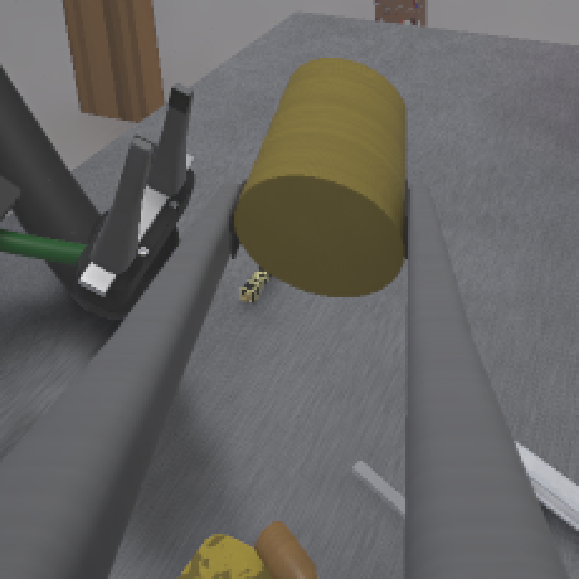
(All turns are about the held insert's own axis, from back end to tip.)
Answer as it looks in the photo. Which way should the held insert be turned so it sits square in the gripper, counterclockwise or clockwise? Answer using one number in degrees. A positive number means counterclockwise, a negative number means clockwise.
26.4
